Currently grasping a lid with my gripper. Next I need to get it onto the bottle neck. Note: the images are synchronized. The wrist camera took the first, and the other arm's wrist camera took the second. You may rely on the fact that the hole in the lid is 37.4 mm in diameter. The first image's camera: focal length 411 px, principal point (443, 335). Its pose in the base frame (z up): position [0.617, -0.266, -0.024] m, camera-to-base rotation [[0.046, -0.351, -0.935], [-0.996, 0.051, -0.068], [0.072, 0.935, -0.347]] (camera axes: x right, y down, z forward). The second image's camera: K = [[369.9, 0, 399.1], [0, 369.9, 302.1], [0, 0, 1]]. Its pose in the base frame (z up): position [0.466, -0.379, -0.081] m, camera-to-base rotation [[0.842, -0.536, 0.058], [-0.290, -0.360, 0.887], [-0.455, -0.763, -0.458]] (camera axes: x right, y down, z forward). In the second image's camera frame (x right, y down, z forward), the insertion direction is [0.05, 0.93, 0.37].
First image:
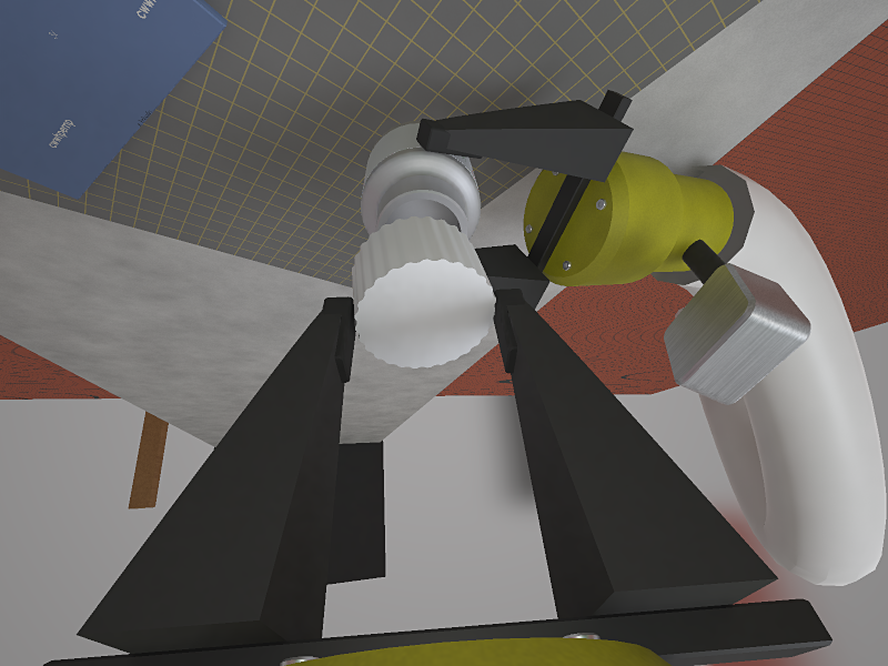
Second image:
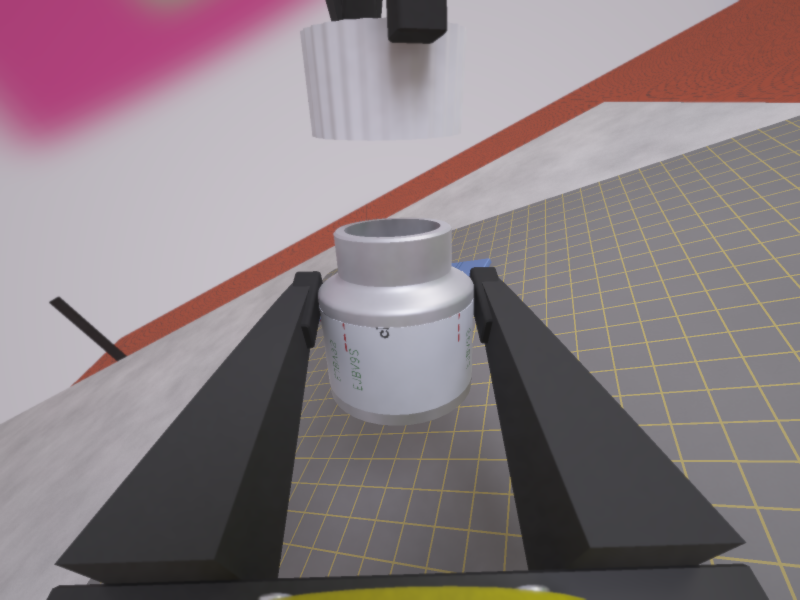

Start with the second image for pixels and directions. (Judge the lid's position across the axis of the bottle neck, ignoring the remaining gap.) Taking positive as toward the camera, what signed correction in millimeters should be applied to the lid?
+3.1 mm
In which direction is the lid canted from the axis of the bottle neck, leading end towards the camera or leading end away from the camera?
away
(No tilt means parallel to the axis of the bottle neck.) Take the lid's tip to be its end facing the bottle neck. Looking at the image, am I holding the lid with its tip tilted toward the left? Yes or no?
Yes
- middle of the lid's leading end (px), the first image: (416, 274)
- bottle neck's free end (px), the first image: (422, 235)
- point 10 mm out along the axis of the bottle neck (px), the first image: (423, 249)
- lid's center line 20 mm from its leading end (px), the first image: (425, 312)
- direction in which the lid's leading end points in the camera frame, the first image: [-0.19, -0.68, 0.71]
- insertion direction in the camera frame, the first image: [-0.07, -0.69, 0.72]
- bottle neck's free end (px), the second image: (392, 226)
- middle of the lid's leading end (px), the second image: (386, 133)
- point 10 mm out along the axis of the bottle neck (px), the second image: (390, 192)
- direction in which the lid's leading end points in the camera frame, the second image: [0.02, 0.88, 0.48]
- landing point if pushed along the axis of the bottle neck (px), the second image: (392, 225)
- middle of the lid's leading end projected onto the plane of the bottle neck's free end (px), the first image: (414, 234)
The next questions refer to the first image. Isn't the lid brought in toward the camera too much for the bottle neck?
Yes
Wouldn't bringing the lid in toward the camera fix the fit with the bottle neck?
No
